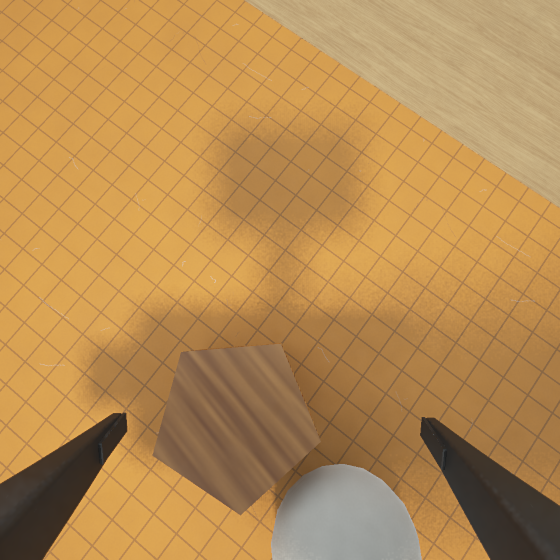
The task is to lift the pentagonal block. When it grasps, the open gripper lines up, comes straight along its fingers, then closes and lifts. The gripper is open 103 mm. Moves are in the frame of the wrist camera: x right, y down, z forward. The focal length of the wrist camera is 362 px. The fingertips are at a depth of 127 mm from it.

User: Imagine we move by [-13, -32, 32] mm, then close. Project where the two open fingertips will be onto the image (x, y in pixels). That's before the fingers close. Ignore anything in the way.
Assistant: [127, 320] and [362, 323]

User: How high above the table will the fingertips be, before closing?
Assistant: 30 mm

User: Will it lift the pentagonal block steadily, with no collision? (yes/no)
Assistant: no
